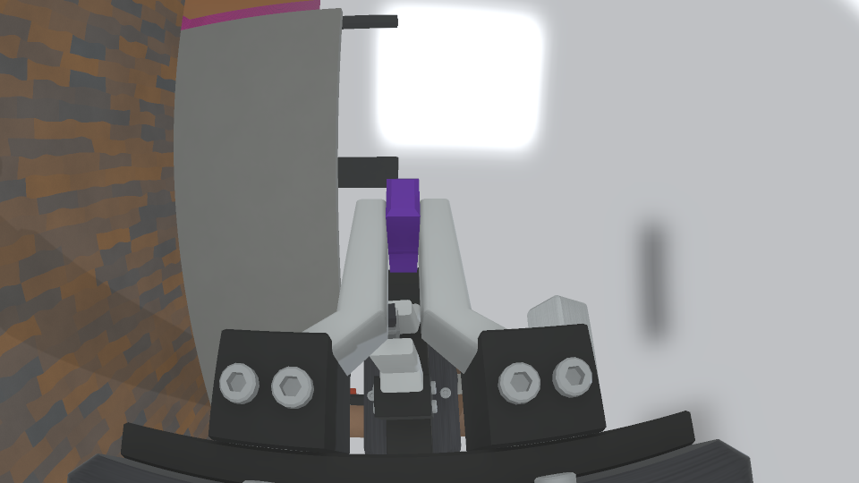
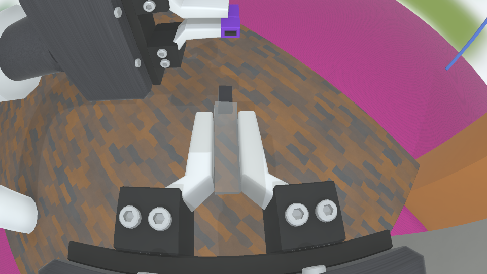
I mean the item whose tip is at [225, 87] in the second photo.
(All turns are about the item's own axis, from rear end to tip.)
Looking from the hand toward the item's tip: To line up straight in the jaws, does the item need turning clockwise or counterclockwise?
counterclockwise
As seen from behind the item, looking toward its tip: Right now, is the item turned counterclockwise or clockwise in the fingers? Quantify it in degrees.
clockwise, 5 degrees
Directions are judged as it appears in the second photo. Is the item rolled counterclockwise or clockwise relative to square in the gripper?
clockwise
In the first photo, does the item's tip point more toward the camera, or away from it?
toward
